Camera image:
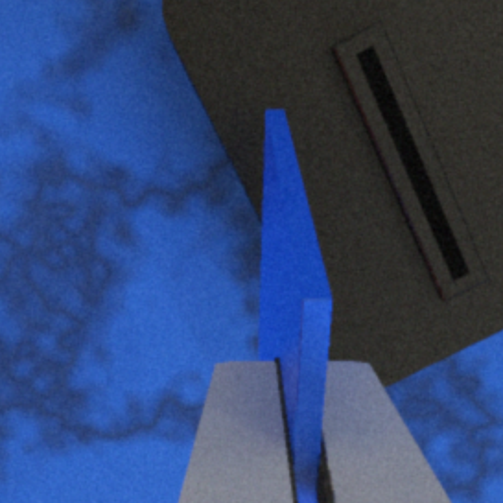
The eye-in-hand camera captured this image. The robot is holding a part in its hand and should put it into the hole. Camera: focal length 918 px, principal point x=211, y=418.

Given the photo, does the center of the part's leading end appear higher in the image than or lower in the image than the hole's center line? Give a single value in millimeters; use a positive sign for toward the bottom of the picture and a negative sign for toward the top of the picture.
10.7
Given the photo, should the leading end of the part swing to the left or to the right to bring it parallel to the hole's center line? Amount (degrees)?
left, 2°
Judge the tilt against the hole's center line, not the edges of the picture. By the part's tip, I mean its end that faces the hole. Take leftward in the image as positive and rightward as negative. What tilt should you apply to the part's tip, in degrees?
2°
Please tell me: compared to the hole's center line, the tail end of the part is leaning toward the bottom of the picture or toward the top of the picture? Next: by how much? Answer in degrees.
down, 13°
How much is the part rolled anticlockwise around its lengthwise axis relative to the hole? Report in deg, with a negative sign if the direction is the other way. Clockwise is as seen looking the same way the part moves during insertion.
-27
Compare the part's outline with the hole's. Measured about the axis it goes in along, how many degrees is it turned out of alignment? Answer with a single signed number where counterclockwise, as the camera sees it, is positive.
-27 degrees
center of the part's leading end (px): x=270, y=238
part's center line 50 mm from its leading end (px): x=292, y=392
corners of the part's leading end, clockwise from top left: x=265, y=109, x=283, y=109, x=274, y=348, x=258, y=348
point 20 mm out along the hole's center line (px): x=446, y=178
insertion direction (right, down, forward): [-0.03, -0.33, 0.94]
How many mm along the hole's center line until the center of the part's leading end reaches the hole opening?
Hard to tell when looking along the axis: roughly 0 to 17 mm. A look from the side would help.
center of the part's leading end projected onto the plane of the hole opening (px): x=266, y=232
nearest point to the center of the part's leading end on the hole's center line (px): x=424, y=171
